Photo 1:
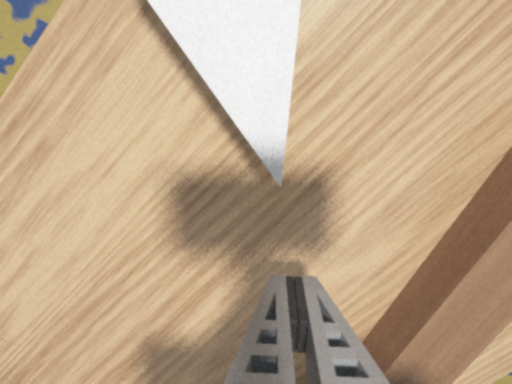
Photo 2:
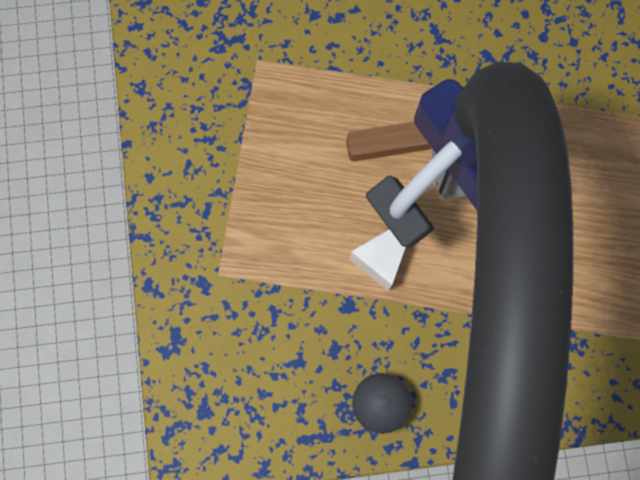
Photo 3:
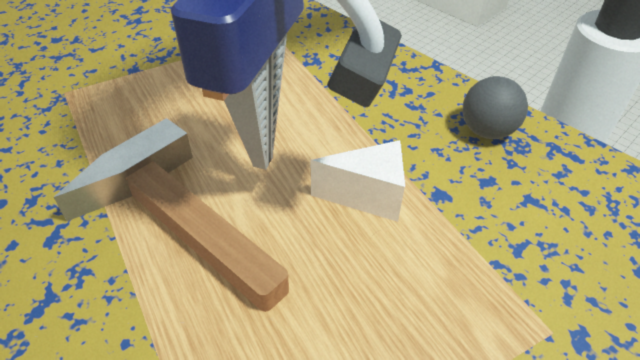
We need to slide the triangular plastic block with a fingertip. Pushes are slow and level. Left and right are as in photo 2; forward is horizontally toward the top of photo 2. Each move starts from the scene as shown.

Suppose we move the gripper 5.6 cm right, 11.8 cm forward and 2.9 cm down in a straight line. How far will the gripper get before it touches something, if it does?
About 5.7 cm

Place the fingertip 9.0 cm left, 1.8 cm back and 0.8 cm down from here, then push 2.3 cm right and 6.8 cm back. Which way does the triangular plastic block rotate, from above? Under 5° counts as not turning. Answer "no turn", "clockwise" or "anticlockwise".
anticlockwise

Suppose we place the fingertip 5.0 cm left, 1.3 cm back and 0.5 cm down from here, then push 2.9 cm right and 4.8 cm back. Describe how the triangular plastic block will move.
It slides, and turns clockwise by about 55° (seen from above).
